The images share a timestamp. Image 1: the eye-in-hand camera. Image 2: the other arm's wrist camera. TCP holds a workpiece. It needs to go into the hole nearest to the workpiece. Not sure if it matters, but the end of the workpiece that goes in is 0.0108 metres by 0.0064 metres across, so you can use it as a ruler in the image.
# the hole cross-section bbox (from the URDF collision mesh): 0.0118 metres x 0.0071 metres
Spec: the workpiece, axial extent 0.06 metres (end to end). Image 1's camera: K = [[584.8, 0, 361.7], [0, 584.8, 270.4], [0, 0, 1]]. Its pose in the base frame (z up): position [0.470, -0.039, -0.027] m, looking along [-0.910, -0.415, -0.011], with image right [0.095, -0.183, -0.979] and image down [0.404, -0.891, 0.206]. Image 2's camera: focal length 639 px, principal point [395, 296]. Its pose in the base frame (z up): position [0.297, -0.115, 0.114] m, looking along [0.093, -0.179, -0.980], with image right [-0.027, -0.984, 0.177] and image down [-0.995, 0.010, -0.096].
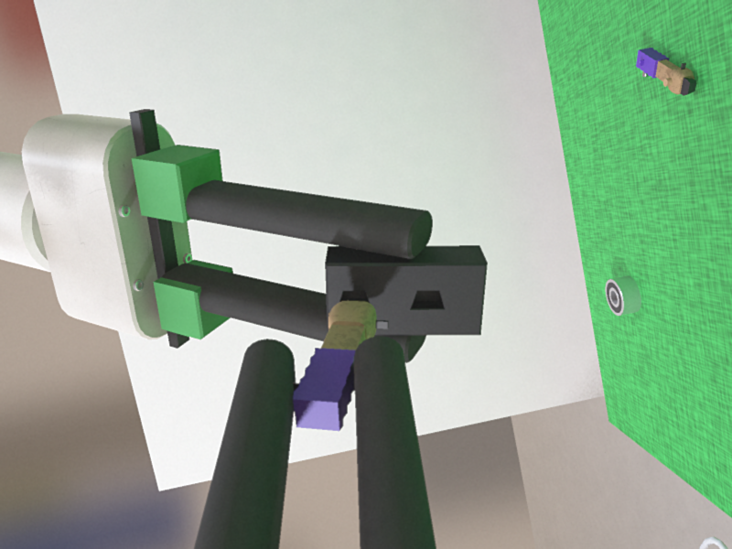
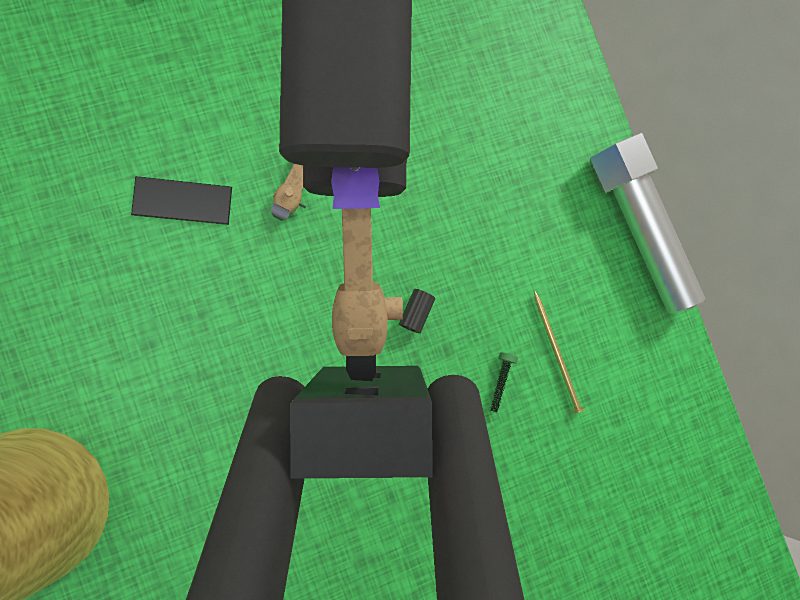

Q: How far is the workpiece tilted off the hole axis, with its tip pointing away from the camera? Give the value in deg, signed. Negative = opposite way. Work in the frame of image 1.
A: 0
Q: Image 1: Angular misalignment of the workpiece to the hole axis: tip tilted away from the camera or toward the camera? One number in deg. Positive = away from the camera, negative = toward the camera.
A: 0
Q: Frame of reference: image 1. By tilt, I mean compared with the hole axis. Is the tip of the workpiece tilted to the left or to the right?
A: The tip is tilted to the right.
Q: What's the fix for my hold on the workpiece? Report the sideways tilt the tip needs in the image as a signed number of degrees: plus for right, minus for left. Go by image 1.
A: -10°
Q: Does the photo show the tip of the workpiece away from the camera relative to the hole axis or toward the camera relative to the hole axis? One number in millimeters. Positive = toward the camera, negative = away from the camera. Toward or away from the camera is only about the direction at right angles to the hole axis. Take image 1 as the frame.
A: 0
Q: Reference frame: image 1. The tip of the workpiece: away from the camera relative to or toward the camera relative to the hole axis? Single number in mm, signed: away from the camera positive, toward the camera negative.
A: 0
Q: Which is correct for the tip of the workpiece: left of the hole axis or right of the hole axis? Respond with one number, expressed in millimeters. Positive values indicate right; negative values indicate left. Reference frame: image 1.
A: 2
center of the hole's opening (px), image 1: [354, 300]
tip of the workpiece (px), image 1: [360, 304]
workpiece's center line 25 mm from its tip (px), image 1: [345, 342]
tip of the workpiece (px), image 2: [361, 376]
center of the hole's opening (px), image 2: [361, 390]
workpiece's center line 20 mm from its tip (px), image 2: [359, 286]
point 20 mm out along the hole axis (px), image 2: [360, 298]
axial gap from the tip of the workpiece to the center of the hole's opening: 3 mm
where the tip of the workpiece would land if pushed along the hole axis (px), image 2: [361, 389]
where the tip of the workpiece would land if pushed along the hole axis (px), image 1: [360, 300]
